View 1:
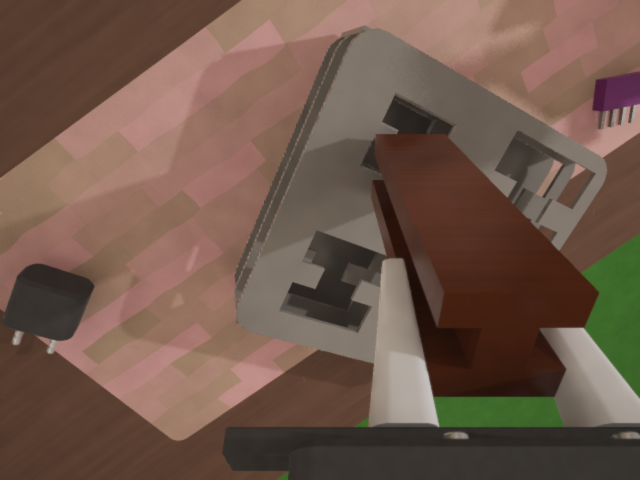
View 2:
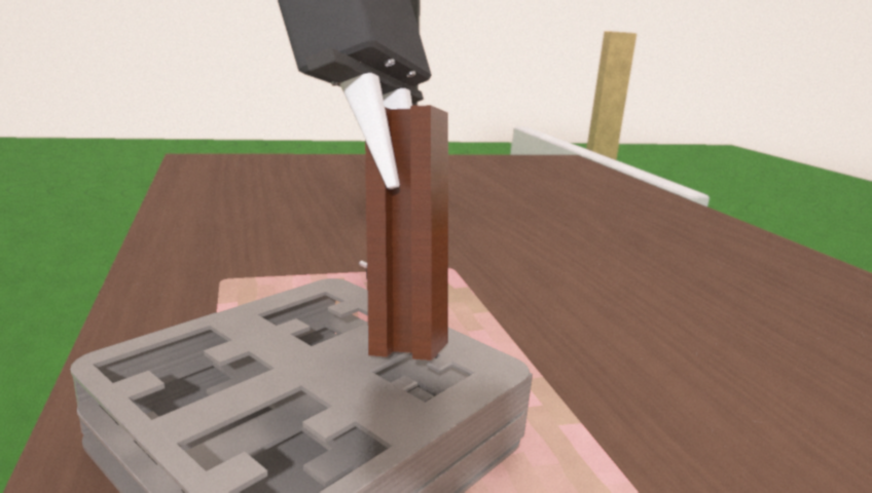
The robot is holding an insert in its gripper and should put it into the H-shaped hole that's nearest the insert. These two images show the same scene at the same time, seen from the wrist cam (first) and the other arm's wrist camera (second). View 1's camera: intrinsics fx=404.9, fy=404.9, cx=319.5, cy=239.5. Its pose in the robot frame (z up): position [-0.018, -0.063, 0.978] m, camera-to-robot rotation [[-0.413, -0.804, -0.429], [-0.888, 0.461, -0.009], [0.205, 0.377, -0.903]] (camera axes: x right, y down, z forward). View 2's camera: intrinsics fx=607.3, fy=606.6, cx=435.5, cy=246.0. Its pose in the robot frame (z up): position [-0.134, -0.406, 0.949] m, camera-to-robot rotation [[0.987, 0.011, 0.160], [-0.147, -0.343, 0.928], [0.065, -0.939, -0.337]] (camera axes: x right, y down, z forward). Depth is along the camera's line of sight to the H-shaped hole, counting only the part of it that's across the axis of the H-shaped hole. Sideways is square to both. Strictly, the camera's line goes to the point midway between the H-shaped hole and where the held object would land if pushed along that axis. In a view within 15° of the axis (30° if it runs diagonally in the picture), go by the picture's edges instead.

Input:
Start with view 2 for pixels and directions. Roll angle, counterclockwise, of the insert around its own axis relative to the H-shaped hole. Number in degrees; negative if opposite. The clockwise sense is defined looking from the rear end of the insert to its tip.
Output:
26
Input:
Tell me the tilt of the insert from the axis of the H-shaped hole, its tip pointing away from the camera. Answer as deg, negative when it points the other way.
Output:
-13
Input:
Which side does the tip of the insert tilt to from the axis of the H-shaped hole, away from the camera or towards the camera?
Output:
towards
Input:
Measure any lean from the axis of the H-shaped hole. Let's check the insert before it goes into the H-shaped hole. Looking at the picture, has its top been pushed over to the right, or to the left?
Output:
Left
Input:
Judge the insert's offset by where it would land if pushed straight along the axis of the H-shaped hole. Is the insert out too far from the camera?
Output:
Yes
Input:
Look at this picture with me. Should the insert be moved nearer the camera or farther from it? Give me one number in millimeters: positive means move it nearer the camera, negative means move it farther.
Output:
+6.8 mm
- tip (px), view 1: [406, 167]
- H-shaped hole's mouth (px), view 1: [408, 145]
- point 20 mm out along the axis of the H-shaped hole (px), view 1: [425, 152]
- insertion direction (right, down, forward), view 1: [-0.20, -0.38, 0.90]
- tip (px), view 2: [409, 349]
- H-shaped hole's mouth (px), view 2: [422, 371]
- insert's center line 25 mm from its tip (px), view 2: [409, 303]
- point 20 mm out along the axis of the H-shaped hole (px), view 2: [424, 338]
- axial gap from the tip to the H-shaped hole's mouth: 9.2 mm
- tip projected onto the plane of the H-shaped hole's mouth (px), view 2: [408, 364]
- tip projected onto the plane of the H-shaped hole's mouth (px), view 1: [399, 163]
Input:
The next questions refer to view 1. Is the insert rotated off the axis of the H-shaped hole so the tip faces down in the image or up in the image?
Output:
up
